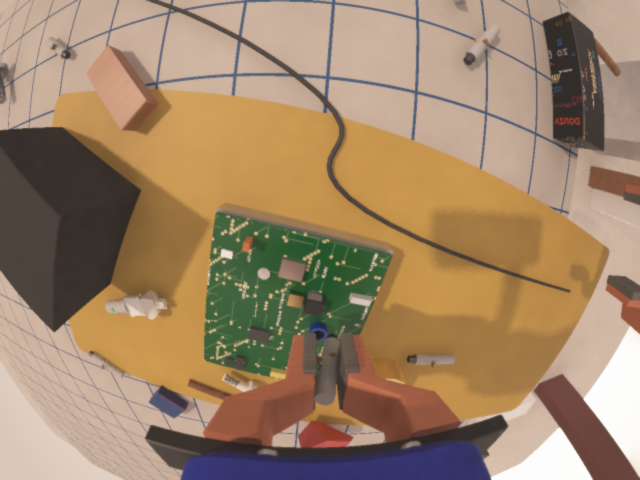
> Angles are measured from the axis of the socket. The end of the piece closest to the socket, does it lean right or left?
It leans right.
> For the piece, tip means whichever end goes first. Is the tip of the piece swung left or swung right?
It's swung right.
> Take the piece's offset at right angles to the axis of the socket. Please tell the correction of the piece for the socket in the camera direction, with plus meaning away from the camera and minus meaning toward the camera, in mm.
+4 mm
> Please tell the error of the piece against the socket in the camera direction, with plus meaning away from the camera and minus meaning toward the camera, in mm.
-4 mm
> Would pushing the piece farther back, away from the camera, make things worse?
No
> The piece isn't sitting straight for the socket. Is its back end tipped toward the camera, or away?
Toward
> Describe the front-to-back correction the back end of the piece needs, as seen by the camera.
Leaning away from the camera
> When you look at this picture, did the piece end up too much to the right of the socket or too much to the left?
right
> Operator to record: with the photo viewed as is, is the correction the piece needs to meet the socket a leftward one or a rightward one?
Leftward
